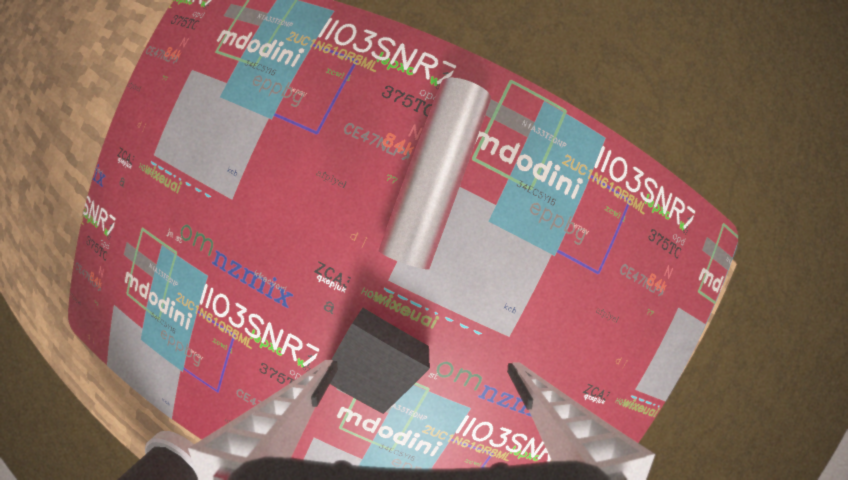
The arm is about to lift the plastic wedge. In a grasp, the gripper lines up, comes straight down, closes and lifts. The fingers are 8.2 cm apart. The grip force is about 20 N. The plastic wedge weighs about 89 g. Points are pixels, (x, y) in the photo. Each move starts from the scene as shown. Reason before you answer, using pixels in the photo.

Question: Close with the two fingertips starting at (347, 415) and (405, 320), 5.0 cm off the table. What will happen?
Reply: Way in: clear.
Between the pads: nothing. They close 0.8 cm short of it.
Answer: The fingers miss it, and close on air.

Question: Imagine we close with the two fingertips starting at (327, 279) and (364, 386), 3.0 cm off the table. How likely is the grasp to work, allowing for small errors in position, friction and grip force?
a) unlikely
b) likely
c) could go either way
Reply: Way in: clear.
The fingers overlap it by 0.7 cm from their tips.
They meet a corner or a slope.
That's too steep for friction to hold.
Answer: a
